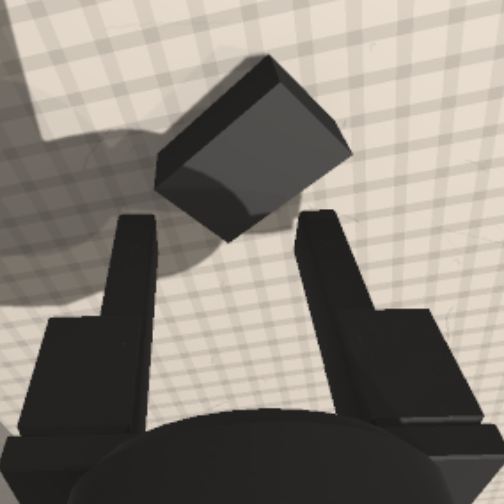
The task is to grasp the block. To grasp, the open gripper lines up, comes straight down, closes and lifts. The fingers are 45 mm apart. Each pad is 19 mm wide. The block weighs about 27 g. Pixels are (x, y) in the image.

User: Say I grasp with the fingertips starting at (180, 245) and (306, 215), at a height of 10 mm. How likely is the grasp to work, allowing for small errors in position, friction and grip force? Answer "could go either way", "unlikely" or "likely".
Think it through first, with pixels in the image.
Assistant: Way in: clear.
The fingers overlap it by 9 mm from their tips.
They only catch its edge, so the first finger pushes it aside.
Answer: unlikely
